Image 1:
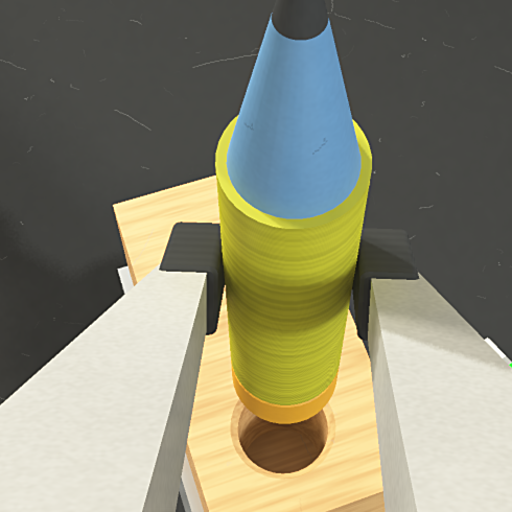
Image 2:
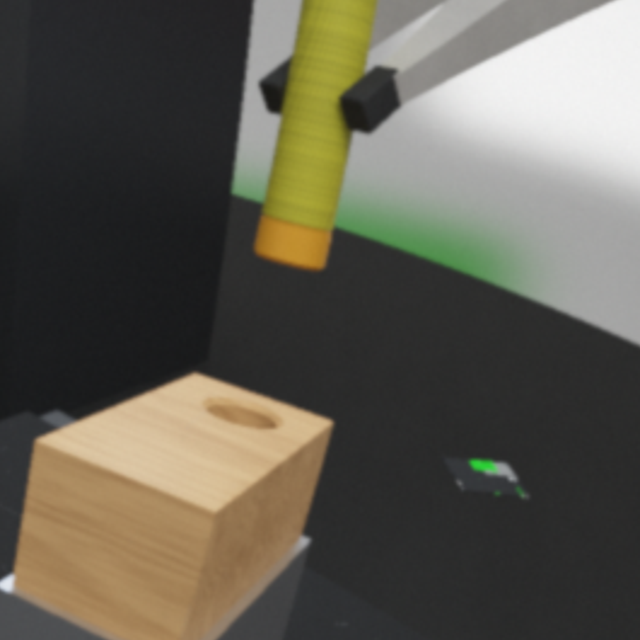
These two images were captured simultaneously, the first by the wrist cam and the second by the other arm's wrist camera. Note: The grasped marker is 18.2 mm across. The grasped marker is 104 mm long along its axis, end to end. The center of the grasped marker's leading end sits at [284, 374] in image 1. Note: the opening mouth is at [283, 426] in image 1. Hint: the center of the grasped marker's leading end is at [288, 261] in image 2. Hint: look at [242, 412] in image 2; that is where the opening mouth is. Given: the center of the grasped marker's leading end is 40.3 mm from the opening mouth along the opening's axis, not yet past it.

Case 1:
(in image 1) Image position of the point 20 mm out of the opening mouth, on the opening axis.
[284, 391]

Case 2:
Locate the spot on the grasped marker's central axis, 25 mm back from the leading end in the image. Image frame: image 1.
[287, 316]

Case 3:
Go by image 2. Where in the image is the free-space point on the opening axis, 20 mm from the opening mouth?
[259, 338]

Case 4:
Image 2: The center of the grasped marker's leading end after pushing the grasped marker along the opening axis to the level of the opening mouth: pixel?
[254, 411]

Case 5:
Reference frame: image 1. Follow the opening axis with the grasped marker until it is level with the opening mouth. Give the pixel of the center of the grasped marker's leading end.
[282, 448]

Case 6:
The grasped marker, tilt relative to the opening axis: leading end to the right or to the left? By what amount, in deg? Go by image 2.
1° left

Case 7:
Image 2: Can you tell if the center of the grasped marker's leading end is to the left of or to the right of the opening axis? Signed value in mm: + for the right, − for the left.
+3

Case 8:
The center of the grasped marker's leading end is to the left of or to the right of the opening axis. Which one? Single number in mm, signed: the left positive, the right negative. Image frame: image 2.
-3

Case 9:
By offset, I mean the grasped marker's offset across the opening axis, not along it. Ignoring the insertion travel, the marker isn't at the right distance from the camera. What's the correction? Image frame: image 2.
Bring it closer to the camera.

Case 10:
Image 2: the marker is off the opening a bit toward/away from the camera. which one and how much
away, 4 mm

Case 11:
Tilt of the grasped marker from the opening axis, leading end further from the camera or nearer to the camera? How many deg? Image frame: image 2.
1° nearer

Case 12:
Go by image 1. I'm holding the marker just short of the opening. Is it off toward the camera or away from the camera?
It's off toward the camera.

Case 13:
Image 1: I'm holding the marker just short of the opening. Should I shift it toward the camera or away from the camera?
I should shift it away from the camera.

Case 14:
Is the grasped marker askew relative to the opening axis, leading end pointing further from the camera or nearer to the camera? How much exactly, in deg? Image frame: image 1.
1° further

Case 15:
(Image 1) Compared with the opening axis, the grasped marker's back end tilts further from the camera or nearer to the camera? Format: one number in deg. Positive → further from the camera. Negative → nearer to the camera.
-1
